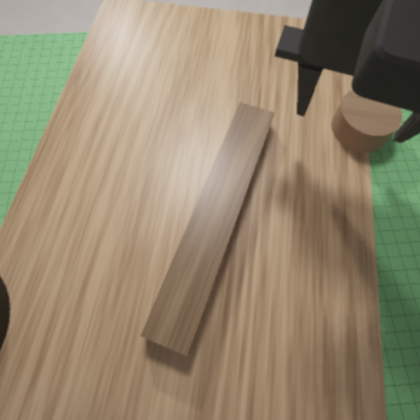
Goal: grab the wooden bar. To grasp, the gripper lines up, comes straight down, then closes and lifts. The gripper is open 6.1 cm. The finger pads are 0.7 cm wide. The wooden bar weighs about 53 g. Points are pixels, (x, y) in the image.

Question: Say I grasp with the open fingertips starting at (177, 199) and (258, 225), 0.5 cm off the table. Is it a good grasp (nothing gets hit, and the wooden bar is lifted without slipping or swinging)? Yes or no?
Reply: Yes
